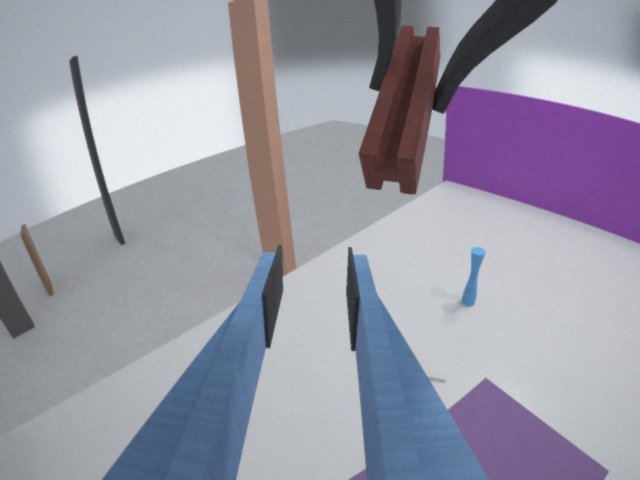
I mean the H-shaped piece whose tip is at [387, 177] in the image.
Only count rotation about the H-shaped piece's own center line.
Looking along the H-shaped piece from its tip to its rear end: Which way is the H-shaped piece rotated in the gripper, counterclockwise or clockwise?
Counterclockwise

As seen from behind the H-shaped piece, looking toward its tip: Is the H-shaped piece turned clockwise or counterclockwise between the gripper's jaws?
Clockwise
